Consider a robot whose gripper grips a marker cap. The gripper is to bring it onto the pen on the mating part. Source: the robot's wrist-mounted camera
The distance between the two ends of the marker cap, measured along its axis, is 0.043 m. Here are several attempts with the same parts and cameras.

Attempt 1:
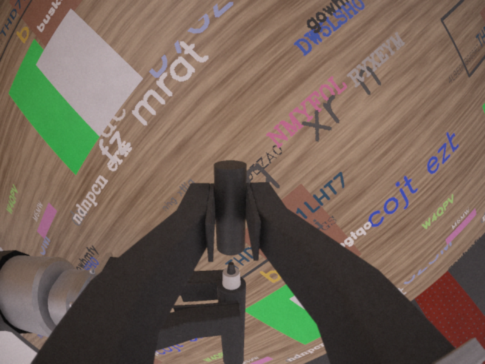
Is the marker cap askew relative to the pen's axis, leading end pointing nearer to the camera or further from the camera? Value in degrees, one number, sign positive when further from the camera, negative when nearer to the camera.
0
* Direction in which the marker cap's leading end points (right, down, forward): [-0.02, 0.94, 0.35]

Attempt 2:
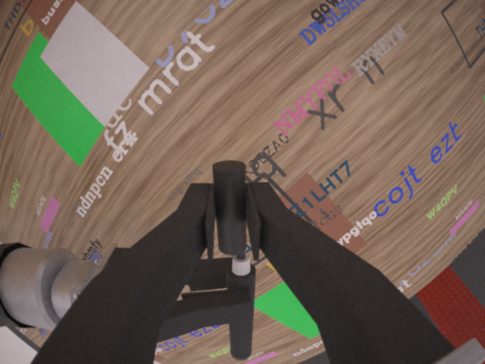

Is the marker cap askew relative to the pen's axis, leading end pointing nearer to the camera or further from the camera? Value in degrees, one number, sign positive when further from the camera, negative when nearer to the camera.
1
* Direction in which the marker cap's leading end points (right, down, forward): [0.02, 0.93, 0.36]

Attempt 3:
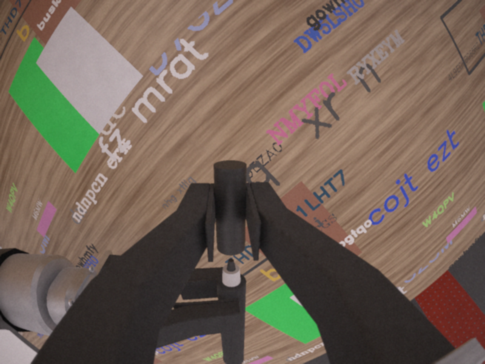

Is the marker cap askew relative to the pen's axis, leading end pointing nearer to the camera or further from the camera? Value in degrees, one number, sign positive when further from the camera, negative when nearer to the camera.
0
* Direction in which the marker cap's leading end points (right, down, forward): [-0.01, 0.94, 0.35]

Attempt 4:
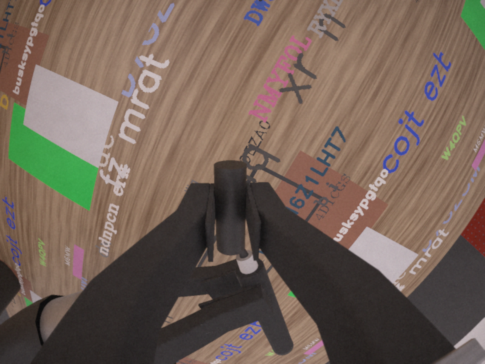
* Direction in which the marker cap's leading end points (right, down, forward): [-0.02, 0.94, 0.35]

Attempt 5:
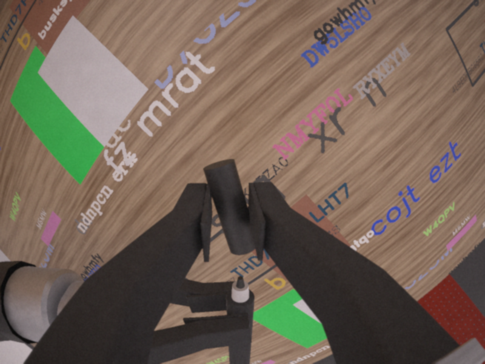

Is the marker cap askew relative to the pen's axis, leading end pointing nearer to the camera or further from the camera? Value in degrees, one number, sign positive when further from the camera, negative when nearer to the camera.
-4
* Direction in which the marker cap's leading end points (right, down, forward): [0.26, 0.93, 0.27]

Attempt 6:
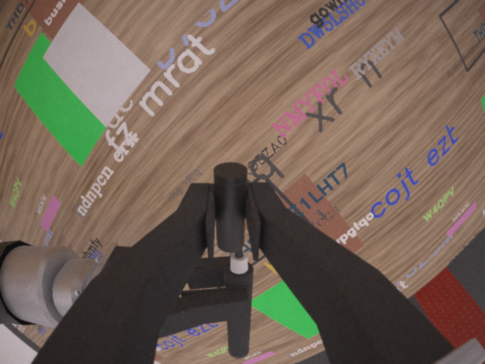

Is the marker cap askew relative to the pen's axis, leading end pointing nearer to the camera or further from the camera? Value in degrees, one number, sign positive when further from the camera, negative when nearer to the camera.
10
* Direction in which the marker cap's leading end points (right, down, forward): [-0.03, 0.86, 0.51]

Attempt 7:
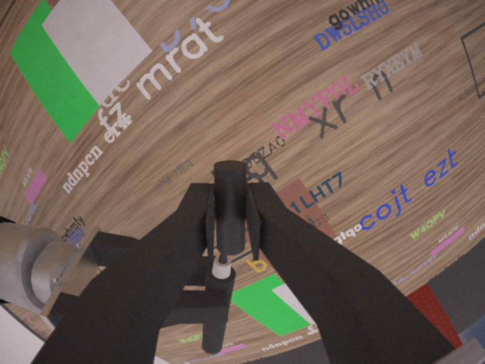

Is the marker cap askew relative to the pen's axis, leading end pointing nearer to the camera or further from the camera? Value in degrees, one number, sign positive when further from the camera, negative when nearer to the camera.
-4
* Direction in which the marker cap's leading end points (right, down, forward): [-0.02, 0.94, 0.35]

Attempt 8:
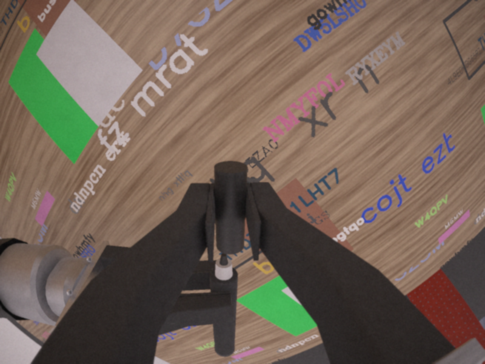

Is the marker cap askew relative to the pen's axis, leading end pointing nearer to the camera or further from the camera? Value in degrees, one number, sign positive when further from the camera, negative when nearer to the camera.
2
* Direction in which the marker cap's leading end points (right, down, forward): [-0.03, 0.91, 0.42]
